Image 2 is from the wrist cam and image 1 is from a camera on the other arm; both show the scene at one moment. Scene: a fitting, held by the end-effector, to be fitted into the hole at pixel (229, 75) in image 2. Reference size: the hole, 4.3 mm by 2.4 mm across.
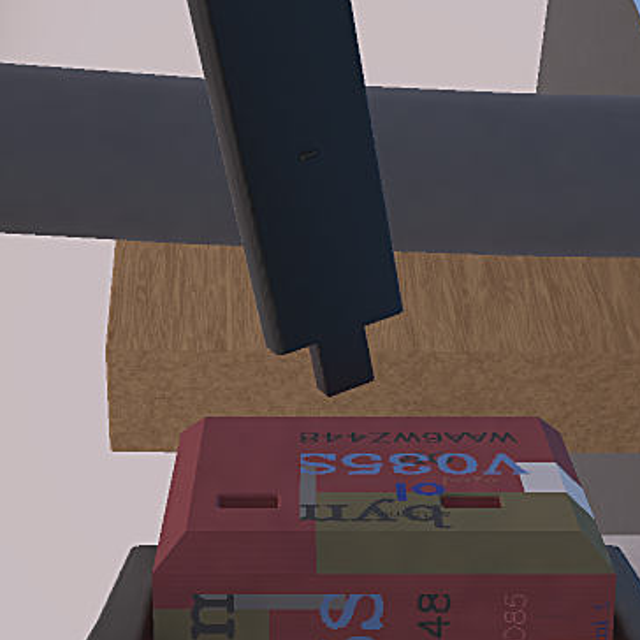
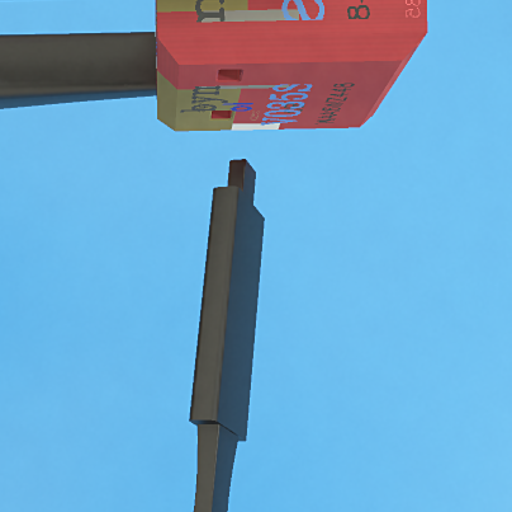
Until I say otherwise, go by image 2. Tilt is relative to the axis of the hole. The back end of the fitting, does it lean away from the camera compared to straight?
No
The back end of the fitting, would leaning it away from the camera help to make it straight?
Yes
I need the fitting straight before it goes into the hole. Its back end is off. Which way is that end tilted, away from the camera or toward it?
Toward the camera.
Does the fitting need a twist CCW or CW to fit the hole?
It needs a 23° twist CW.
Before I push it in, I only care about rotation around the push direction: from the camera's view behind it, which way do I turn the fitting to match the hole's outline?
Clockwise
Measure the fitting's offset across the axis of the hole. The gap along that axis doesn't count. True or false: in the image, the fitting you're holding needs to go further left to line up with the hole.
True
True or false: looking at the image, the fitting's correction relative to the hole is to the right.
False
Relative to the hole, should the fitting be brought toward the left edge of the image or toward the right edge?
It should be brought toward the left edge.
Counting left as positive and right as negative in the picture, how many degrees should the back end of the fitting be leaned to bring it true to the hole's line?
-6°
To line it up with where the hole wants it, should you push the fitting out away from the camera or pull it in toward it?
Pull in
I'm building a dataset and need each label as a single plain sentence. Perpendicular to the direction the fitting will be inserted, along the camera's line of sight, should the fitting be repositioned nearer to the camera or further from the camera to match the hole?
It should be repositioned nearer to the camera.
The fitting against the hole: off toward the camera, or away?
away
